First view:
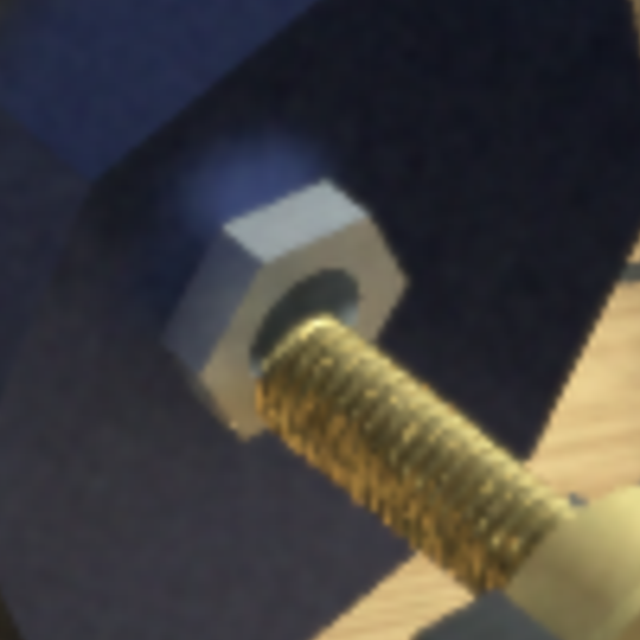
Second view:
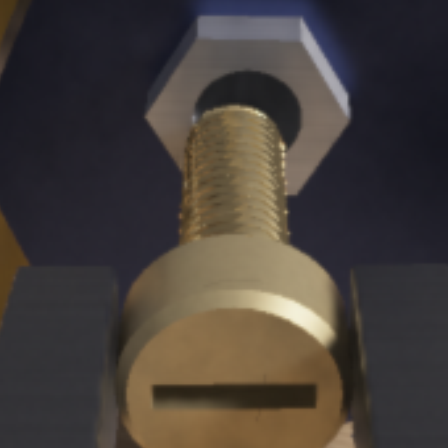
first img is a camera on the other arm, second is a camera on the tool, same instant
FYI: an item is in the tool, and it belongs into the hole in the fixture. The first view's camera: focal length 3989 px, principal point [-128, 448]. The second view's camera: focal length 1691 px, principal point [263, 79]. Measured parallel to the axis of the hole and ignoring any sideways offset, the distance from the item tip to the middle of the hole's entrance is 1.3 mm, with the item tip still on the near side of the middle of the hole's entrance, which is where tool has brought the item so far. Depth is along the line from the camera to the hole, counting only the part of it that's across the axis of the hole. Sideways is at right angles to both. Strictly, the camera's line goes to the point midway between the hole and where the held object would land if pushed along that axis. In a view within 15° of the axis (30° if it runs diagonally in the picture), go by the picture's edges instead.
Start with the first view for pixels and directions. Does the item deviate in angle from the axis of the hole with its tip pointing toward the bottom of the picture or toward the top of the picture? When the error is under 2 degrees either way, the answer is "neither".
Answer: neither
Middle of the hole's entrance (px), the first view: [305, 329]
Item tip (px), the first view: [299, 369]
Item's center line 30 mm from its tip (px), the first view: [570, 590]
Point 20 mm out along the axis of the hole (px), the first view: [479, 475]
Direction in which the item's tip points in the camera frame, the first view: [-0.59, -0.54, 0.60]
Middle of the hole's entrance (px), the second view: [247, 118]
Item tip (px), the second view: [233, 146]
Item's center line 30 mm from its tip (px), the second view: [234, 324]
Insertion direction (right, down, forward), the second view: [0.00, -0.47, 0.88]
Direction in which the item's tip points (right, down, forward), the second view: [-0.02, -0.46, 0.89]
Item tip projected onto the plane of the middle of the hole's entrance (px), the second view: [233, 140]
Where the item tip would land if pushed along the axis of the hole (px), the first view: [288, 360]

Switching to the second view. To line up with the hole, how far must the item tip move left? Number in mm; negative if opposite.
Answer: -1.3
